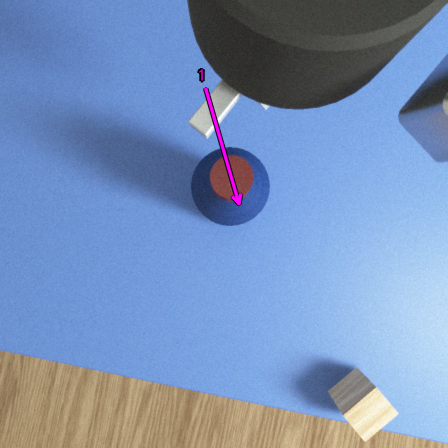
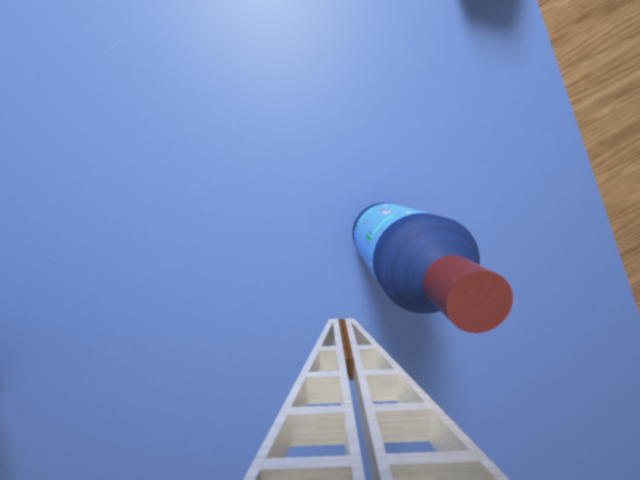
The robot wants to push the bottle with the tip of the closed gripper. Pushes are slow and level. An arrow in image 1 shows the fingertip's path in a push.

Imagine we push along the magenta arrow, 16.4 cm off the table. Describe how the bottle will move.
It starts to tip over.
